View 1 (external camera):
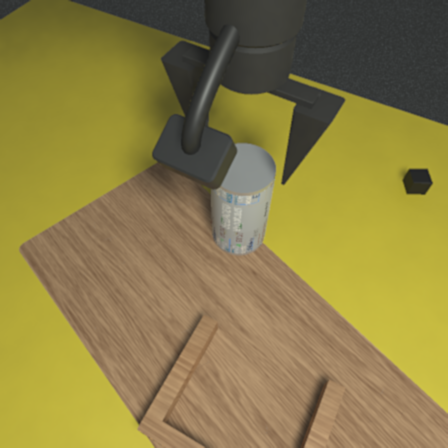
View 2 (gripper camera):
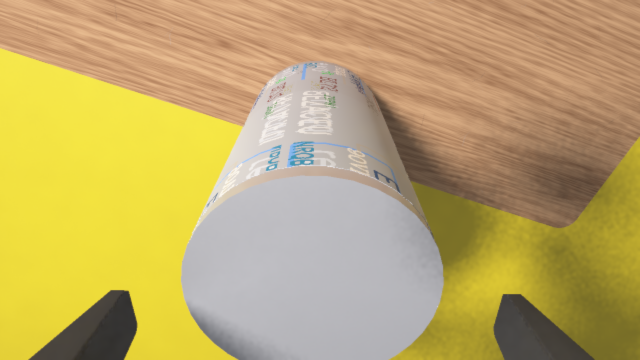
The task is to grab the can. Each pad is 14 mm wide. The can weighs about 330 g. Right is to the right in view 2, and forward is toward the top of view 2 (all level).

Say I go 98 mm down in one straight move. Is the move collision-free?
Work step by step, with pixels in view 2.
Path of the gripper's tip: (316, 309) to (317, 150)
Height above the table: 127 mm to 29 mm
Nothing is in the way.
Answer: Yes.
